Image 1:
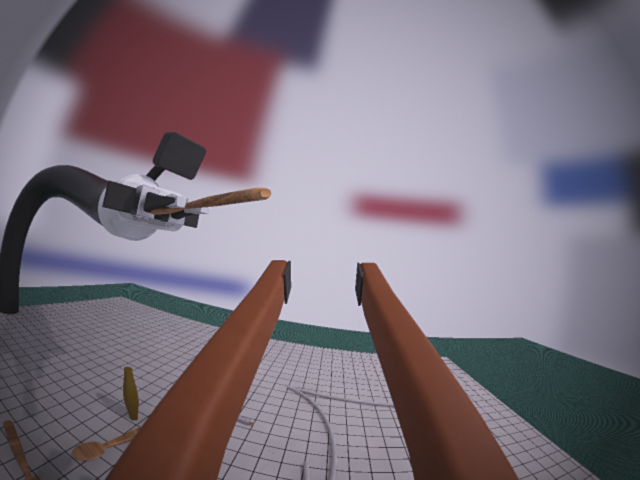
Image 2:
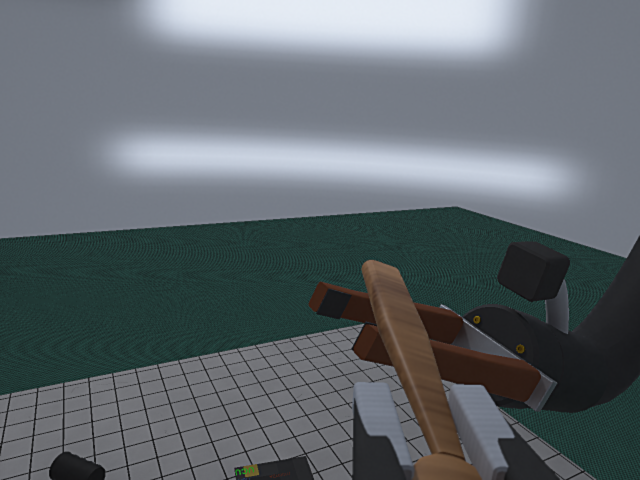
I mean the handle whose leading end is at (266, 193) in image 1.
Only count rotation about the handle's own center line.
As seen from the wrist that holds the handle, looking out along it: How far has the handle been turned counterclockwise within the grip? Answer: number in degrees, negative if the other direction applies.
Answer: -18
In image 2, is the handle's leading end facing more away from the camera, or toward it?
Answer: Away
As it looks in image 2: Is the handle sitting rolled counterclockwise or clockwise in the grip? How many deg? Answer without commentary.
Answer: Clockwise, 18°
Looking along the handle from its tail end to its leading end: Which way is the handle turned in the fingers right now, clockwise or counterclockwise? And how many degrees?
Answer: Clockwise, 18°
